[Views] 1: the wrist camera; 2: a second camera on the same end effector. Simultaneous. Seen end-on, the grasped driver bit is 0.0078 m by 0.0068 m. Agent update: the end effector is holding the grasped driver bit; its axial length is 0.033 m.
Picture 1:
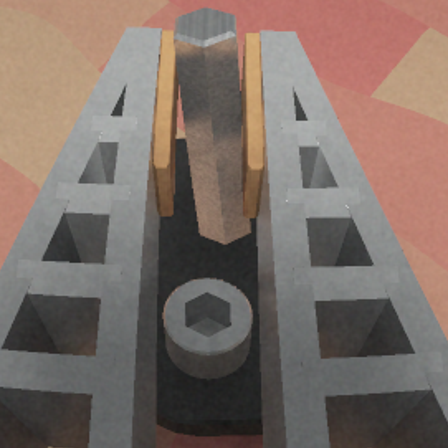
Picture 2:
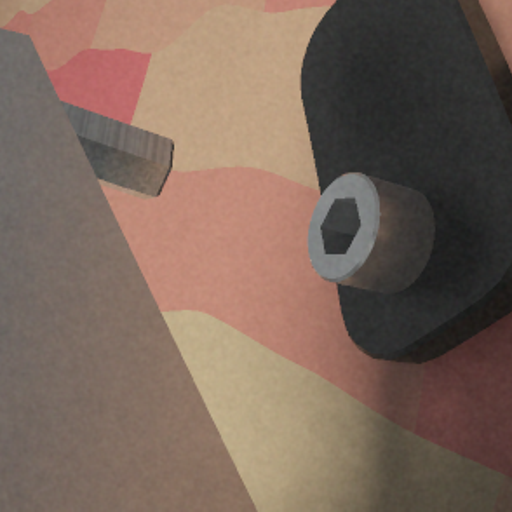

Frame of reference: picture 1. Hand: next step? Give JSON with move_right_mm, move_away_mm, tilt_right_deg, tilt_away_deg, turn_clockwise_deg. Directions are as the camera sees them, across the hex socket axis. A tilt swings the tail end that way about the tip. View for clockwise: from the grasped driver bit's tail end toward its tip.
{"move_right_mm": -2.5, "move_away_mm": 1.2, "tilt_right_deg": 5, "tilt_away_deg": -7, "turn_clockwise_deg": -1}
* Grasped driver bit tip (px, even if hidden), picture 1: (225, 225)
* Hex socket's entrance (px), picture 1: (207, 314)
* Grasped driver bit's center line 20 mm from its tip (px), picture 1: (213, 112)
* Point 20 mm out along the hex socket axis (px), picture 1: (207, 249)
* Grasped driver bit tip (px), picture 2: (162, 171)
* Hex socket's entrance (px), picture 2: (340, 226)
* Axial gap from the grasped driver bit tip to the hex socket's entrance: 28.1 mm
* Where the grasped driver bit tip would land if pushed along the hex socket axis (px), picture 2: (353, 224)
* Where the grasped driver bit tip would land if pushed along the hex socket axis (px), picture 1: (223, 320)
